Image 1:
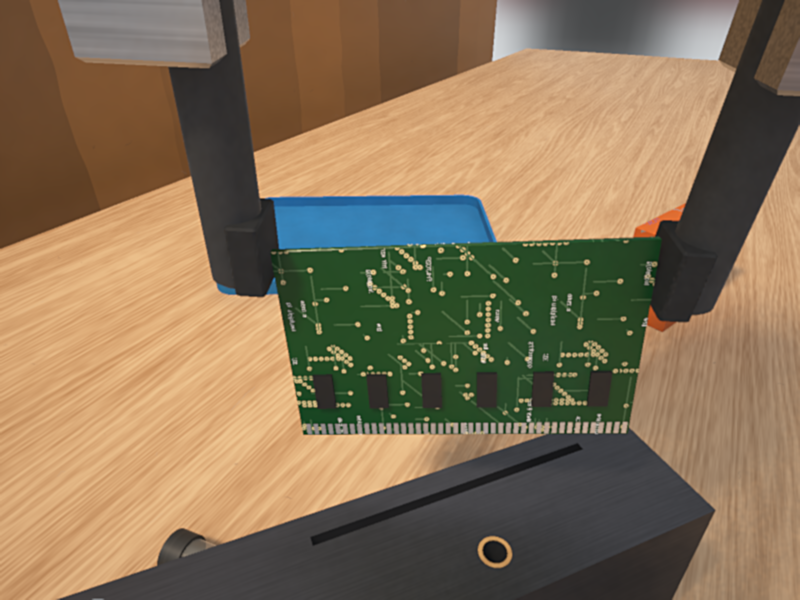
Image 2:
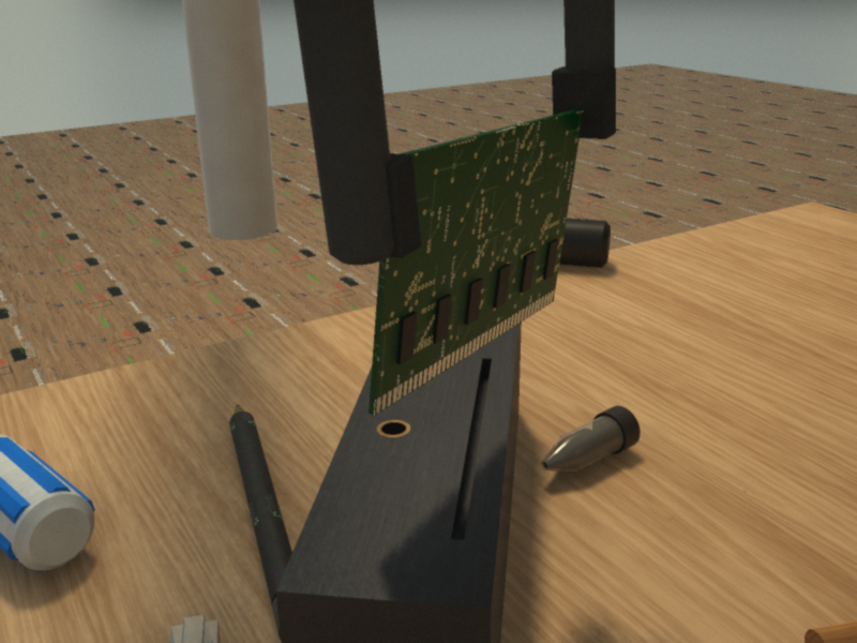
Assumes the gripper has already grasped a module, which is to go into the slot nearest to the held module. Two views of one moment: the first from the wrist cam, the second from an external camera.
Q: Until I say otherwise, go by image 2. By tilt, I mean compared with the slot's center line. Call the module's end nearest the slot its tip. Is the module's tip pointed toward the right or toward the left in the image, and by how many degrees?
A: Toward the left, 6°

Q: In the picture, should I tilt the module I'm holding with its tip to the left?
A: No

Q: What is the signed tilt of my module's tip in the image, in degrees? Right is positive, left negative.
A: -6°

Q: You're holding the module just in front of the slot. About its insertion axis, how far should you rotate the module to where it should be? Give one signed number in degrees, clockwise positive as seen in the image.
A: -25°
